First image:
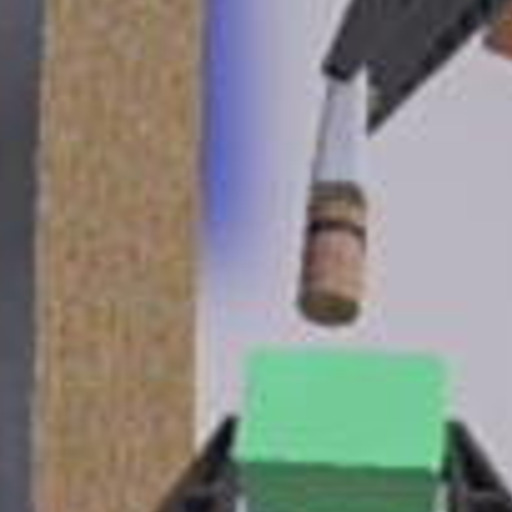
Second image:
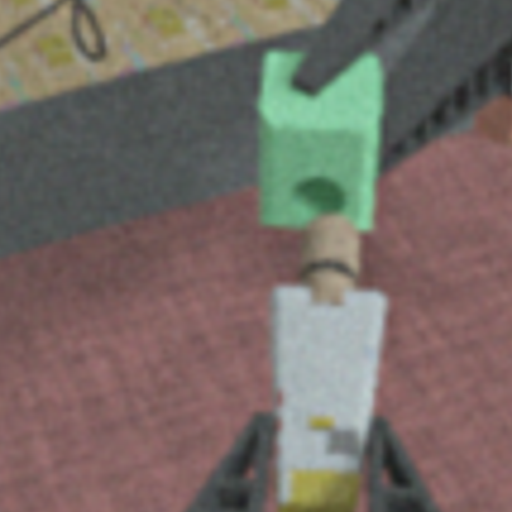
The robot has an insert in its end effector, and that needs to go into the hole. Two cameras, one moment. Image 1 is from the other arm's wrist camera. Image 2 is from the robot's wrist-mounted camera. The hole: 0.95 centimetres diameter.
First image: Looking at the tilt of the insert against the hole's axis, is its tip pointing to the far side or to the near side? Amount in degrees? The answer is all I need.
0 degrees
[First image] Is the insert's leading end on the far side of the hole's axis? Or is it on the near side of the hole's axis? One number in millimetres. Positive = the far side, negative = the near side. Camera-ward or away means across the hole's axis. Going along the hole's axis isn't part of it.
-2.4
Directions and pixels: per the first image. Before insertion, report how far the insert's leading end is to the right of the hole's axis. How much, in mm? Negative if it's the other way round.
0.5
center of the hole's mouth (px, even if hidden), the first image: (318, 376)
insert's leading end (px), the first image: (328, 310)
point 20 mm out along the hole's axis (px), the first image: (329, 256)
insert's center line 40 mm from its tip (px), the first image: (348, 98)
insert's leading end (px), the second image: (330, 234)
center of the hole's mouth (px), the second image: (318, 198)
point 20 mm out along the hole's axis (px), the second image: (313, 285)
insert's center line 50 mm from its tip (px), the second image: (317, 497)
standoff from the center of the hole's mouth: 9.1 mm
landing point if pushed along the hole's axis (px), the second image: (332, 195)
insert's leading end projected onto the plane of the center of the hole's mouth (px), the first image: (323, 367)
